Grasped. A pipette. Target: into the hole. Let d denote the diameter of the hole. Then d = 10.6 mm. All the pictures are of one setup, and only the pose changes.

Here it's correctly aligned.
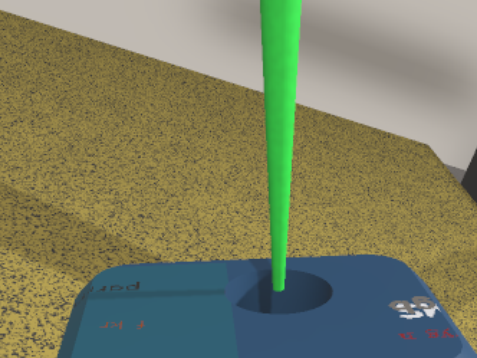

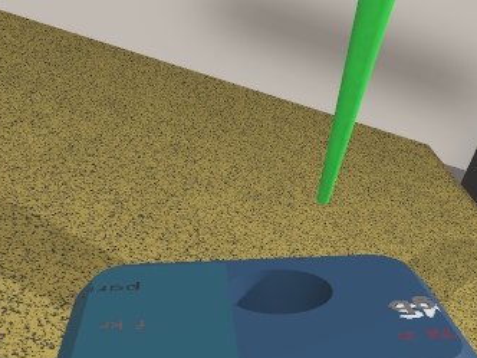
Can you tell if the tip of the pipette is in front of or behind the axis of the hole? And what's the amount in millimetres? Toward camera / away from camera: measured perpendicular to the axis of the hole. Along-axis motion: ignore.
behind, 2.7 mm
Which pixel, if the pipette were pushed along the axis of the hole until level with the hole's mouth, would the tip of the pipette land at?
[319, 279]

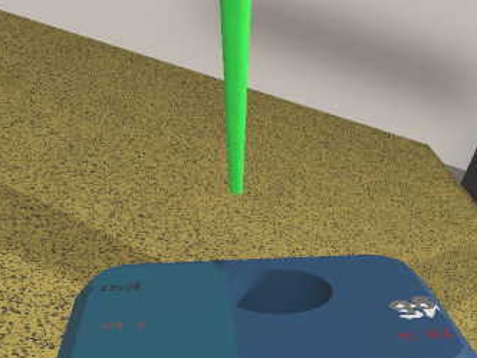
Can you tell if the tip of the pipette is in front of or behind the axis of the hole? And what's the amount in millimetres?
in front, 2.0 mm
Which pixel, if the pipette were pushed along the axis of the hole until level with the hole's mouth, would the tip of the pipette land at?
[238, 299]

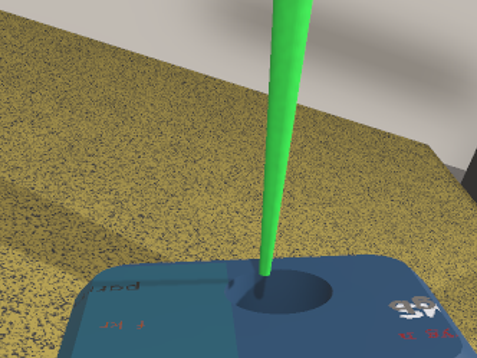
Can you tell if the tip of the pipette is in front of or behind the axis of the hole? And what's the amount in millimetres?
behind, 2.5 mm
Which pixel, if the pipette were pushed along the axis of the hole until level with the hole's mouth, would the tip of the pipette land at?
[264, 280]

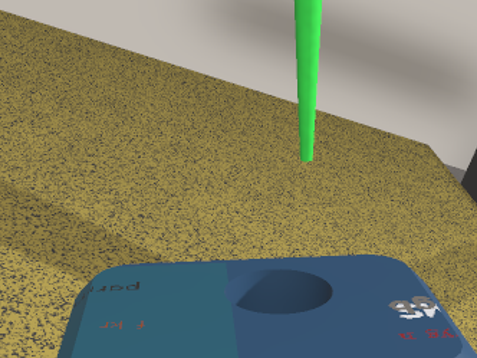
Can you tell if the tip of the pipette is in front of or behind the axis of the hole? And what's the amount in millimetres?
in front, 0.2 mm
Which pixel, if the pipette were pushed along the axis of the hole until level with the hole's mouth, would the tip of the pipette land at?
[302, 291]

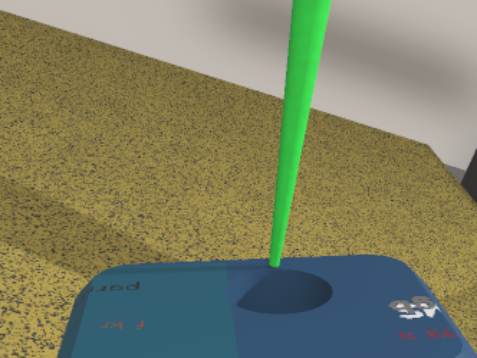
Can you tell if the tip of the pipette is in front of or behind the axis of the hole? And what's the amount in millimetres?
behind, 5.9 mm
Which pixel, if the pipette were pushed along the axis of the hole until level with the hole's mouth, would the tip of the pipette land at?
[273, 266]

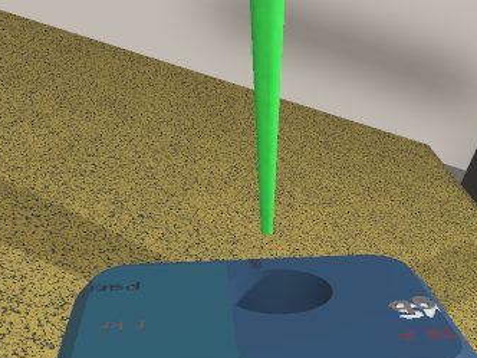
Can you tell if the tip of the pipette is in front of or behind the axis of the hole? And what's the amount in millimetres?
behind, 2.1 mm
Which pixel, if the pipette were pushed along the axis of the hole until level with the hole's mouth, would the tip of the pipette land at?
[266, 281]

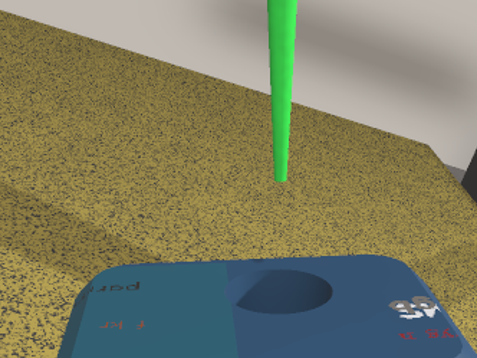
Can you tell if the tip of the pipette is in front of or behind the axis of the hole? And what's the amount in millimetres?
in front, 0.5 mm
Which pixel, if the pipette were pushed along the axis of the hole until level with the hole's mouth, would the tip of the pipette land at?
[279, 292]
